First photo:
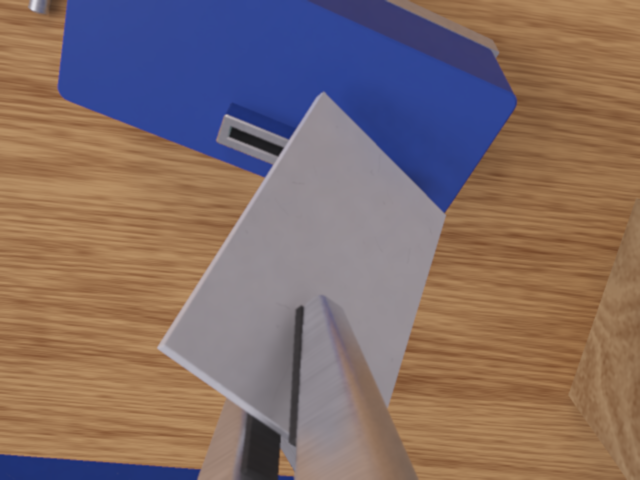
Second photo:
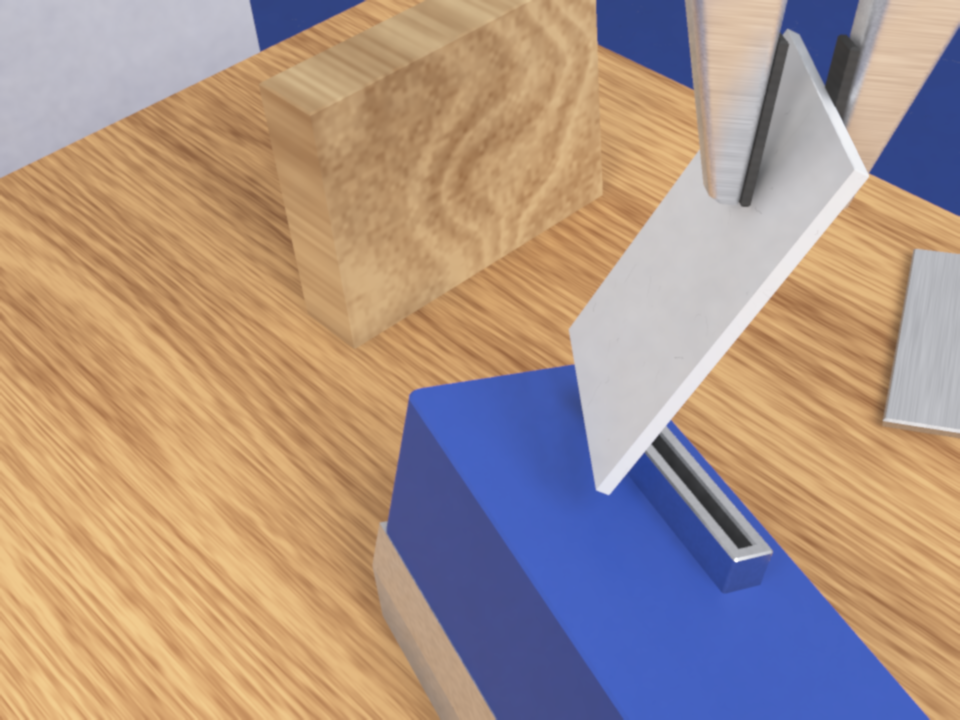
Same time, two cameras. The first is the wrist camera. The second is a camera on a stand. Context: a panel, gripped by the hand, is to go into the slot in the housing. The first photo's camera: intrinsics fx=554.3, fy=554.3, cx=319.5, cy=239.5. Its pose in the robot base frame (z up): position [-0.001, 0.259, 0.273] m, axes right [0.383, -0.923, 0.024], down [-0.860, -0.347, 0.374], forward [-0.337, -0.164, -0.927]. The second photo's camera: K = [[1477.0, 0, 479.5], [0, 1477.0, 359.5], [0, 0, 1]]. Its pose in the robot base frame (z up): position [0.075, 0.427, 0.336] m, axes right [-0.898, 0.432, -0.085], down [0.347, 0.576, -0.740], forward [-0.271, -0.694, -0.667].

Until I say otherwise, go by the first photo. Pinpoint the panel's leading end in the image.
(384, 158)
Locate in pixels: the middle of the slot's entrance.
(312, 165)
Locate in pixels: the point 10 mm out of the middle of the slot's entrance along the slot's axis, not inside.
(309, 182)
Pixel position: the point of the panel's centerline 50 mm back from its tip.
(326, 290)
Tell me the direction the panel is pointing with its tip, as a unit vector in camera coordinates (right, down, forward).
[0.35, -0.71, 0.62]
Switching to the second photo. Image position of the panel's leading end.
(587, 407)
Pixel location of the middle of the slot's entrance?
(676, 462)
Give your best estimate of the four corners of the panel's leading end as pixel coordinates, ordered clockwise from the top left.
(568, 329), (579, 334), (608, 495), (595, 490)
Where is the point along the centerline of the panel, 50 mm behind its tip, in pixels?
(720, 234)
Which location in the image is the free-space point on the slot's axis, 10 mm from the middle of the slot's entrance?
(688, 425)
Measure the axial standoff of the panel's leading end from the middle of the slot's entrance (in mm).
3.6 mm
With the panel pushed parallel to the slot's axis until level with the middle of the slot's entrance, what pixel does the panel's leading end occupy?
(583, 420)
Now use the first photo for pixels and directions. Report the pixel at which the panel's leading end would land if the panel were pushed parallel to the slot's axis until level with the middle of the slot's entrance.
(384, 152)
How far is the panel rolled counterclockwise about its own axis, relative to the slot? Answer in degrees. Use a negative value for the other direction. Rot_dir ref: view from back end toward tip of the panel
-21
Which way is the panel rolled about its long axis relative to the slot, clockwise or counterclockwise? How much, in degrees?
Clockwise, 21°
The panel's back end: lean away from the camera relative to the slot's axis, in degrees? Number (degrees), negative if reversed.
+13
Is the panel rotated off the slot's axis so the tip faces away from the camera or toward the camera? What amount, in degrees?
Toward, 13°
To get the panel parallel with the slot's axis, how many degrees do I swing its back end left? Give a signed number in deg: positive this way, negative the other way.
-15
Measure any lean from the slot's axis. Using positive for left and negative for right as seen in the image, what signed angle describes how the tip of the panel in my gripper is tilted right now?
-15°
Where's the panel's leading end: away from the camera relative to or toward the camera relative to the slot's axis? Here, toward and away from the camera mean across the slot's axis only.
Toward
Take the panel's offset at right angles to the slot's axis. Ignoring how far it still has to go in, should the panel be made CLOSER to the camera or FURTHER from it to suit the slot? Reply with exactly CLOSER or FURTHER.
FURTHER
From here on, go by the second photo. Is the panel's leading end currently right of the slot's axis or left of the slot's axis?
Left
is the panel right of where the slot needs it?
no
